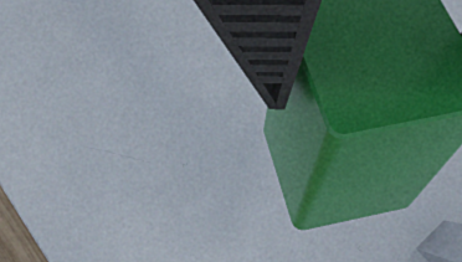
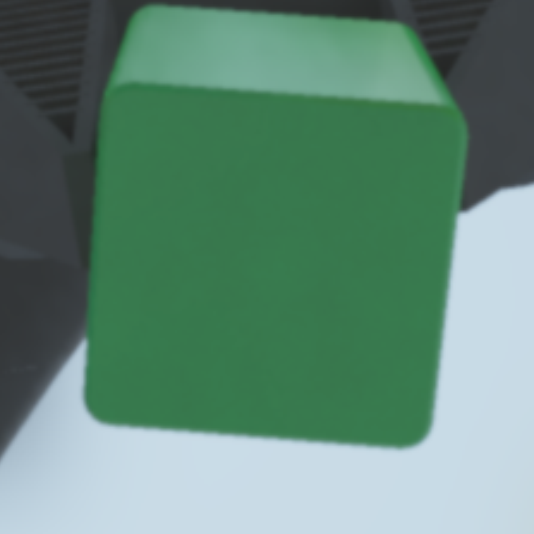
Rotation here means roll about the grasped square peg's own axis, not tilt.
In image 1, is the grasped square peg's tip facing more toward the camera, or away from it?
away
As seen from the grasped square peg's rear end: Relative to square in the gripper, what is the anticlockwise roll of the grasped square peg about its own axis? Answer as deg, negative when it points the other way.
13
